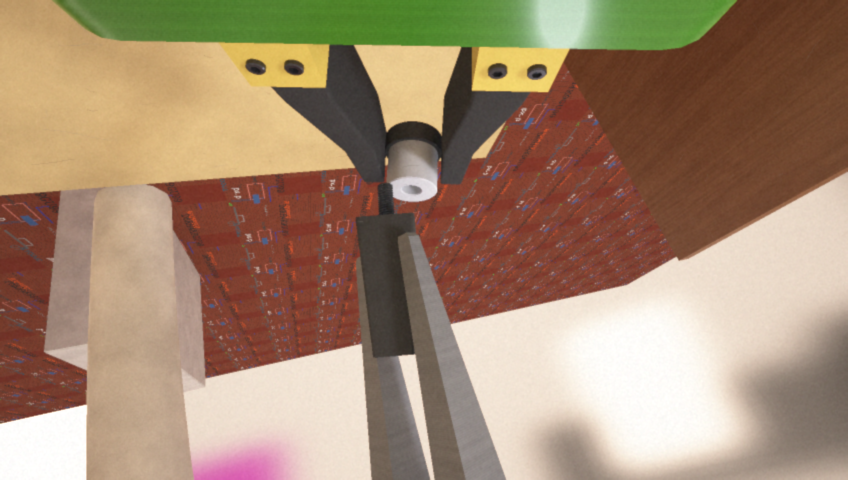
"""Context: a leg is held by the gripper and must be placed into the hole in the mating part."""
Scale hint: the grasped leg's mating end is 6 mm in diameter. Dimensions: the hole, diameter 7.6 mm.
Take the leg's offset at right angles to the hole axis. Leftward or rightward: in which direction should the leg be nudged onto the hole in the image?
Rightward
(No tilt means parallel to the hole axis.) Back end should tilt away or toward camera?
toward
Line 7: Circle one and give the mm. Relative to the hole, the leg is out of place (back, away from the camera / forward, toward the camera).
Forward, toward the camera, 3 mm
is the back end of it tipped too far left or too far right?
right
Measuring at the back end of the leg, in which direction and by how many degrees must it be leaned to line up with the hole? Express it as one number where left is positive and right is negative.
+6.8°
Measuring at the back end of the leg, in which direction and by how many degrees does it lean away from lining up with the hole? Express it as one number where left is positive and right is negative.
-6.8°
